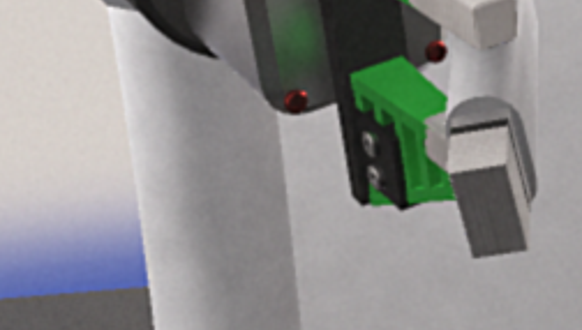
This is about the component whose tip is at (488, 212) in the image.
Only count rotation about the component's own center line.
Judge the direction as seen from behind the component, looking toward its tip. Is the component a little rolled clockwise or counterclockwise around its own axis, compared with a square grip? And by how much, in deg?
7° clockwise
